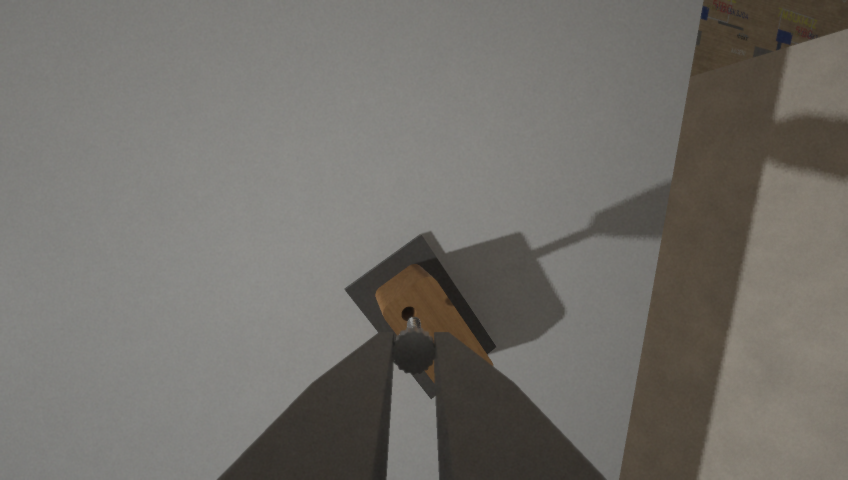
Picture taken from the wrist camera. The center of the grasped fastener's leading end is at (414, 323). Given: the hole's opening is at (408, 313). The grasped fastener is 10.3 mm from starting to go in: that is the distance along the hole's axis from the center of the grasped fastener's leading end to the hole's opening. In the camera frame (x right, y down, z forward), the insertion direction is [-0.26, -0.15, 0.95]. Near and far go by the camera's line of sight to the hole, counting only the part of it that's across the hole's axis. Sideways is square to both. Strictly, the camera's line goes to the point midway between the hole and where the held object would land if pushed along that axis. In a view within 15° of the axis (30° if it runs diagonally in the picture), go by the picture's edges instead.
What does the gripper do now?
Swing the grasped fastener's back end 8° right and 13° to the far side, pivoting on its tip. Then push it straight in.
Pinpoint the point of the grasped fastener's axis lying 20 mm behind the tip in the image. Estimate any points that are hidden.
(414, 337)
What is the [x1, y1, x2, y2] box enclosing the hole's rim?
[401, 306, 416, 321]
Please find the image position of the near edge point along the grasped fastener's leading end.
(410, 317)
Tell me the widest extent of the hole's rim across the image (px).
16
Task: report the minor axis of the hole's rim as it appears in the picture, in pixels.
14
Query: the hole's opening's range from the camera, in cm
16.1 cm
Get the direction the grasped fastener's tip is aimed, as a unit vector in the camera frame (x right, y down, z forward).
[-0.03, -0.02, 1.00]
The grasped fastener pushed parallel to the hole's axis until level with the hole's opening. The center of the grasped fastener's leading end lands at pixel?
(408, 314)
